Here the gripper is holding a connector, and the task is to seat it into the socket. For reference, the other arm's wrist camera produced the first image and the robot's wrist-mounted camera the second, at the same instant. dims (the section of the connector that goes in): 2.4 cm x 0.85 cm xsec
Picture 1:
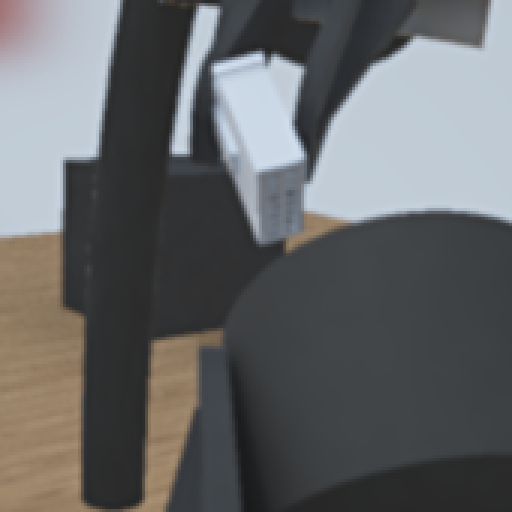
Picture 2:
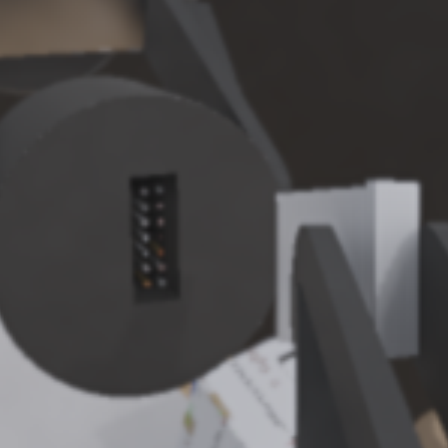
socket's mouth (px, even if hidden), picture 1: [395, 336]
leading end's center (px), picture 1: [282, 205]
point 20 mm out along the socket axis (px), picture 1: [378, 244]
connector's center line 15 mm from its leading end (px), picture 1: [254, 138]
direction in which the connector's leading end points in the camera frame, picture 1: [0.28, 0.89, -0.37]
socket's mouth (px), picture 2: [155, 239]
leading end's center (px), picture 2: [296, 268]
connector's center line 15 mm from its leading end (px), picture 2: [359, 269]
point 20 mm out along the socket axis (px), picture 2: [189, 268]
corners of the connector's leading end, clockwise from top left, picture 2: [276, 194], [315, 196], [315, 339], [276, 342]
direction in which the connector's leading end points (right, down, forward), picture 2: [-0.50, -0.02, 0.87]
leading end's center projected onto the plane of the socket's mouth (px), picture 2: [235, 227]
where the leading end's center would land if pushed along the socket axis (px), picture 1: [294, 332]
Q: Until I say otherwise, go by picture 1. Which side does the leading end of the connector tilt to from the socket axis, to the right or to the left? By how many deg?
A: 13 deg right
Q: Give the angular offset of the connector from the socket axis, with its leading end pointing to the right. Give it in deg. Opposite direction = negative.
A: 13
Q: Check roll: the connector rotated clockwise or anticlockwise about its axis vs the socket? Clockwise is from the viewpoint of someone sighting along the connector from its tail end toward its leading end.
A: clockwise
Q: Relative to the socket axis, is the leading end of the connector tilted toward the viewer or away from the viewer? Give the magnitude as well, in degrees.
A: 17 deg away
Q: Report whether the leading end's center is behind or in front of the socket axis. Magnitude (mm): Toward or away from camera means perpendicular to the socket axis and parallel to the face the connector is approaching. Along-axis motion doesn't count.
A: 4 mm in front
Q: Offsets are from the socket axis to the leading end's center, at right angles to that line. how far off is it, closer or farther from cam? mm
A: closer, 4 mm
